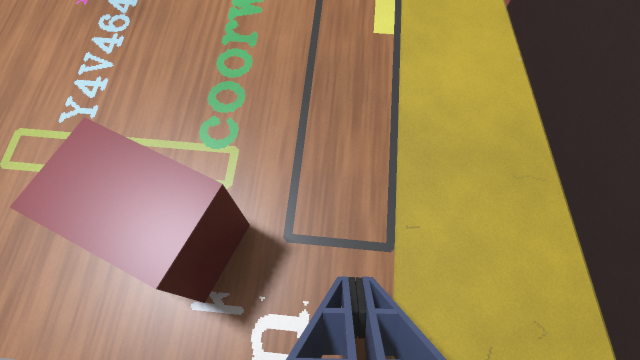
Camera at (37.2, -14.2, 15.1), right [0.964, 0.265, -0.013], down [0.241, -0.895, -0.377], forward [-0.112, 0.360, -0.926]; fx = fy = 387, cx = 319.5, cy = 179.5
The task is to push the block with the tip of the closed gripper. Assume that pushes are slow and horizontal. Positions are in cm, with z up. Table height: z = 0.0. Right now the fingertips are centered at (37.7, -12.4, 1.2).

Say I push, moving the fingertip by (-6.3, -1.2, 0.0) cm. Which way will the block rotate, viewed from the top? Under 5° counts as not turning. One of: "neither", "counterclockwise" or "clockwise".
clockwise
